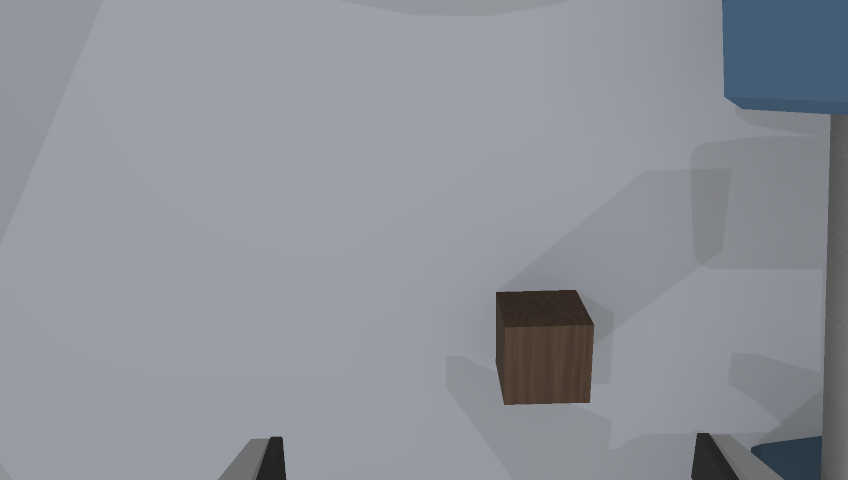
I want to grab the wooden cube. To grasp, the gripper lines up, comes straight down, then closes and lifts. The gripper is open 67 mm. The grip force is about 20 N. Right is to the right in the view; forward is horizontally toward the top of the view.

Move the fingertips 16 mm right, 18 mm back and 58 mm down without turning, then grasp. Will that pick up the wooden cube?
Yes

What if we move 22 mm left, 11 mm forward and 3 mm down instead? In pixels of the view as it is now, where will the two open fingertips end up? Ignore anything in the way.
(148, 389) and (557, 385)

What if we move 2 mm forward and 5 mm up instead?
(278, 466) and (705, 462)

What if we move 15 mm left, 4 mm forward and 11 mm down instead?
(208, 397) and (587, 394)

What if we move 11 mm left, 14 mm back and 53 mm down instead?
(282, 372) and (559, 369)
